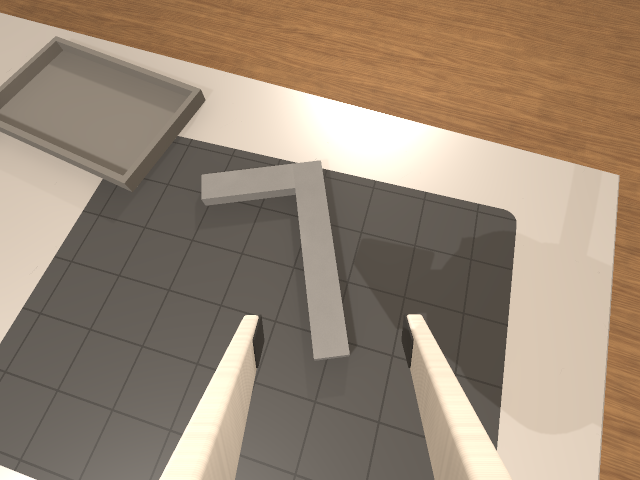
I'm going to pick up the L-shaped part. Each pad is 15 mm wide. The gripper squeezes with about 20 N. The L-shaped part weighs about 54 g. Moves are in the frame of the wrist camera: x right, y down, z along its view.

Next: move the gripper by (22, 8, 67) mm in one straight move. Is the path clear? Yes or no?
Yes

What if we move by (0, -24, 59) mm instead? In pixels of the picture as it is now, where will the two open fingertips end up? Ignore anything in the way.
(278, 263) and (380, 262)

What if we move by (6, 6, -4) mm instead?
(276, 344) and (419, 344)

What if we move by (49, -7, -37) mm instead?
(391, 332) and (575, 332)

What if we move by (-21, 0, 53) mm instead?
(242, 305) and (346, 304)
